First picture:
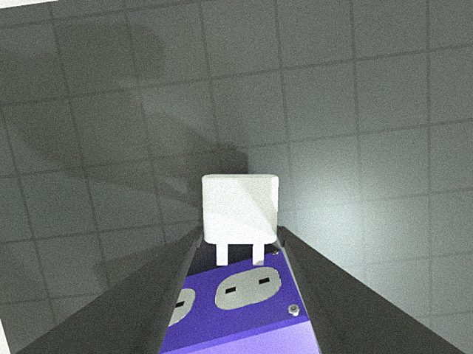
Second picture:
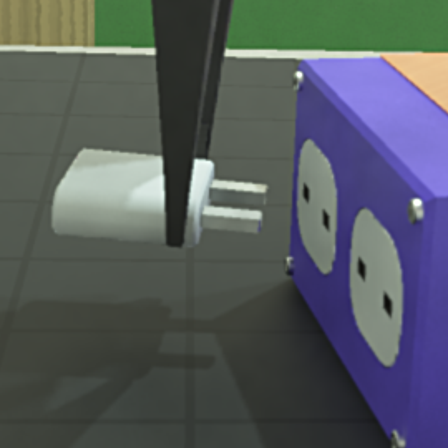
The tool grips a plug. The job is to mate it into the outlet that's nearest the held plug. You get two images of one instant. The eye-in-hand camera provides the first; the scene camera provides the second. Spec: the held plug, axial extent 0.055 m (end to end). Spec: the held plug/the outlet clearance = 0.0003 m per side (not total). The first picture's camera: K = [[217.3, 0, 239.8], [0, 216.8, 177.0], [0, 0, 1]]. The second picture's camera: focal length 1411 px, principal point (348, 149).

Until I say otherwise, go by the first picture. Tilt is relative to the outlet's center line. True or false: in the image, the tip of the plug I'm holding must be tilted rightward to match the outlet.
True

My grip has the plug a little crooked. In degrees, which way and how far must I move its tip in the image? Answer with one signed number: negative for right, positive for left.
-16°

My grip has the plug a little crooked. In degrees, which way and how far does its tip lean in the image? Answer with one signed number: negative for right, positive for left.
16°

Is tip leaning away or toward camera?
away

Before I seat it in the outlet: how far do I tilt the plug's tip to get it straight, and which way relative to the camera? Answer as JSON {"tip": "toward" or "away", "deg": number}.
{"tip": "toward", "deg": 5}
